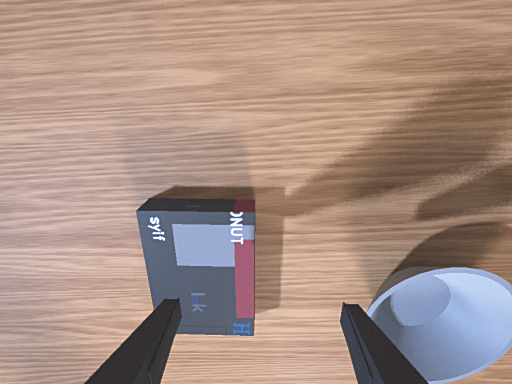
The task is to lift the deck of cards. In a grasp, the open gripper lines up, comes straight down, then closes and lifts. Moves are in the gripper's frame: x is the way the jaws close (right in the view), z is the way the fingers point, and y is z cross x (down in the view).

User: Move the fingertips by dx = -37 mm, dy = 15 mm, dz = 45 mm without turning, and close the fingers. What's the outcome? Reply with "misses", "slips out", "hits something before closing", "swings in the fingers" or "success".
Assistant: success

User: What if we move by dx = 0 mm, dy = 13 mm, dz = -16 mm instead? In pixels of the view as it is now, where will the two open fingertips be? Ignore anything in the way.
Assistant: (172, 359) and (347, 365)

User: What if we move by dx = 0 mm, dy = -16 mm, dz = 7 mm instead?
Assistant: (182, 269) and (341, 273)

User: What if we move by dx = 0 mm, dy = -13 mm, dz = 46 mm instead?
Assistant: (200, 233) and (323, 236)
